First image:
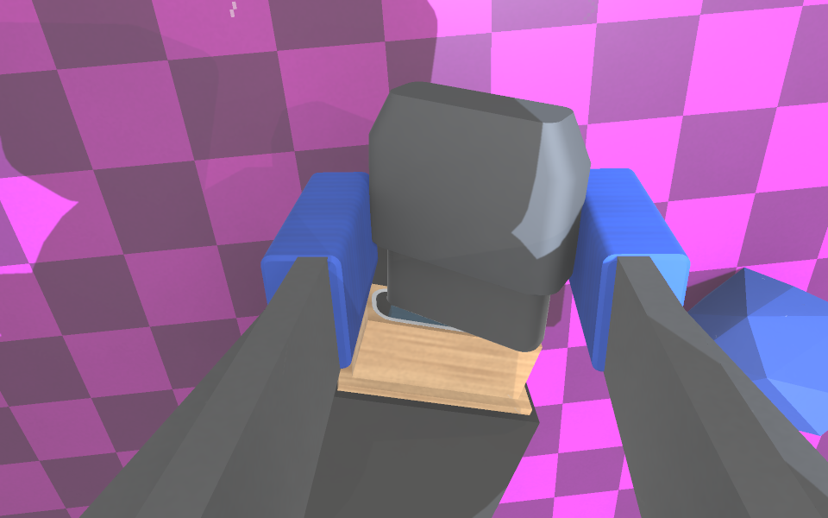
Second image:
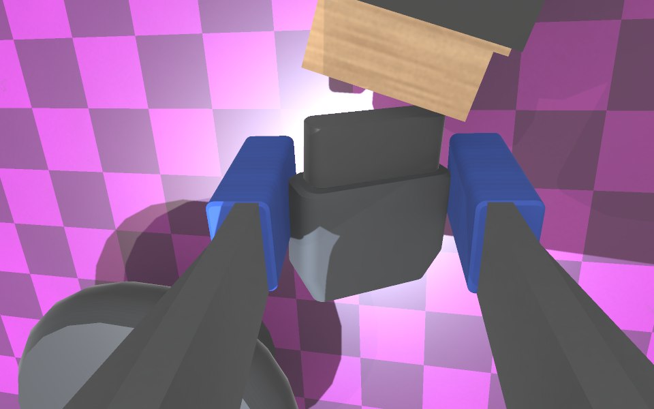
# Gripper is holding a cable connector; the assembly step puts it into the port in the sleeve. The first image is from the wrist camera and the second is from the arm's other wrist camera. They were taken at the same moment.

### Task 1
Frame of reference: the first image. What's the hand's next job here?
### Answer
Swing the cable connector's rear end 13° right, pivoting on its leading end. Twist it 37° counterclockwise, as seen from its rear end. Shift the cable connector 0.0014 m left and 0.0049 m to the far side. Then slide it straight in.

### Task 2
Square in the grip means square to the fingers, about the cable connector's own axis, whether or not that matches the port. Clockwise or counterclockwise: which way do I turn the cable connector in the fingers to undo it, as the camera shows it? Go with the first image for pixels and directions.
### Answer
counterclockwise

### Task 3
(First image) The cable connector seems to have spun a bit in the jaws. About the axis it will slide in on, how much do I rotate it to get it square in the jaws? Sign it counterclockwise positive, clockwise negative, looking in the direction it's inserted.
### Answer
27°

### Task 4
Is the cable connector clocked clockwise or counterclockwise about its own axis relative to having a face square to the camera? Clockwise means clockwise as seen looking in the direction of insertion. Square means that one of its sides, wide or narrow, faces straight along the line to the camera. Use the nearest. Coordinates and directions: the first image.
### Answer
Clockwise
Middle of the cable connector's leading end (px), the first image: (462,317)
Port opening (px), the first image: (453,314)
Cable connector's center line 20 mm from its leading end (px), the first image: (471,192)
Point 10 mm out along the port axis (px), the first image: (472,261)
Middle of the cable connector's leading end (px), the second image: (377,114)
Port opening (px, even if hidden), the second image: (385,88)
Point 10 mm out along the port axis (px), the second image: (368,143)
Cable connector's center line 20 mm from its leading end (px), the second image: (369,222)
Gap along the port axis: 0.0033 m
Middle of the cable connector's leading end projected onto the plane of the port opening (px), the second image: (383,95)
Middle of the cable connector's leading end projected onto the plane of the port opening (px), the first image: (455,335)
